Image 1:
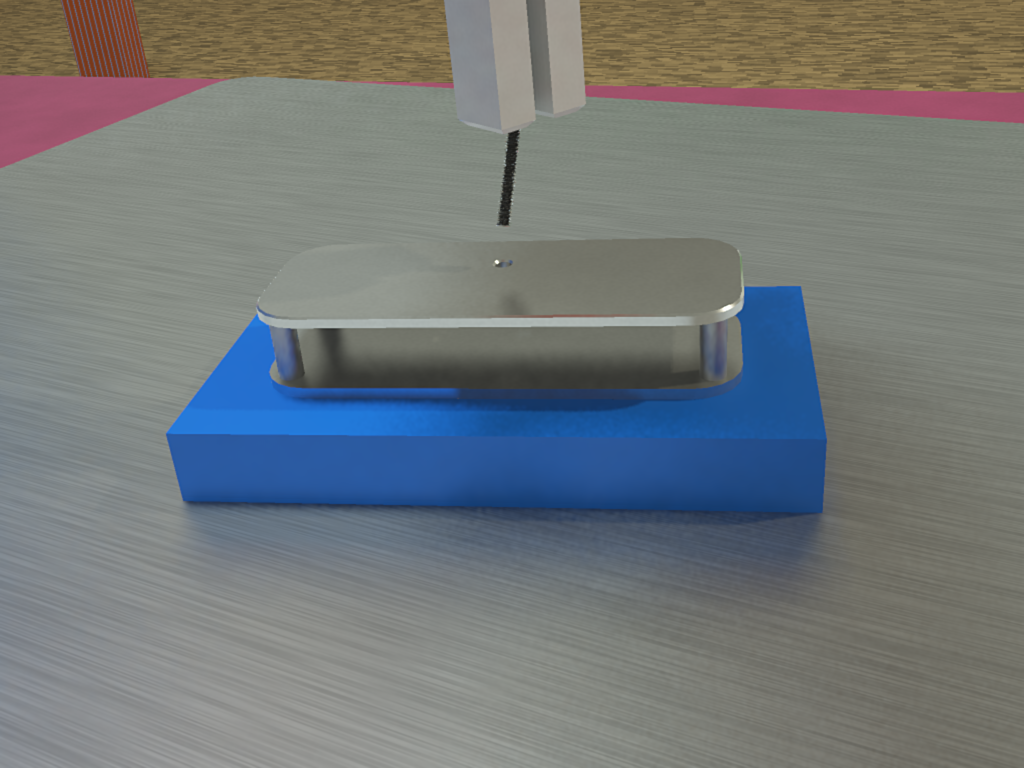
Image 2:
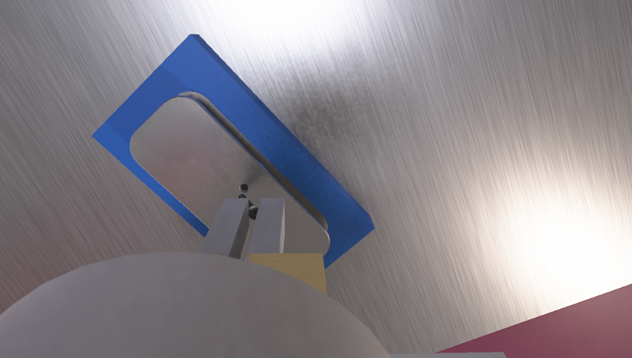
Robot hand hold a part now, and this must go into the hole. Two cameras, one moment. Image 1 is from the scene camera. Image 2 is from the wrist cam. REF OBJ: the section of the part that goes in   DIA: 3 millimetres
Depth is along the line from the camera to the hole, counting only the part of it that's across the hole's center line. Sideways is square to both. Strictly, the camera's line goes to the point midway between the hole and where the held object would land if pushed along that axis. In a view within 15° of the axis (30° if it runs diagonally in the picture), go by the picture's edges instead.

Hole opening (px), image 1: (503, 263)
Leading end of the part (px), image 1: (503, 226)
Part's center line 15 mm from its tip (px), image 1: (512, 147)
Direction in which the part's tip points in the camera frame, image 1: [-0.12, 0.97, 0.20]
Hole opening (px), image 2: (244, 188)
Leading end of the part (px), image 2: (241, 197)
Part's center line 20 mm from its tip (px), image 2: (253, 211)
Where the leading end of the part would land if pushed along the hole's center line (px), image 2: (244, 190)
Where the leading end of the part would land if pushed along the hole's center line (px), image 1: (506, 264)

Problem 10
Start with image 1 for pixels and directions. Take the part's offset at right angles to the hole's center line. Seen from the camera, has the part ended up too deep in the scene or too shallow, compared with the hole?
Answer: Too shallow

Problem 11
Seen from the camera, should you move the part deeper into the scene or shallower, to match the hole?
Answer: Deeper

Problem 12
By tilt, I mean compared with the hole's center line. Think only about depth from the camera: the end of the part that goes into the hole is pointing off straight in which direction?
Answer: Toward the camera

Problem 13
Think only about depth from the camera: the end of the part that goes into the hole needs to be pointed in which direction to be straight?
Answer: Away from the camera

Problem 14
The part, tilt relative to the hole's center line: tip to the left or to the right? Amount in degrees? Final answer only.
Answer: Left, 11.6°

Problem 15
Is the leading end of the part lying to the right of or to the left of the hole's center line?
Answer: Right

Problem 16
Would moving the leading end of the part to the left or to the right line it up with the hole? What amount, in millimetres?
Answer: Left, 0.7 mm
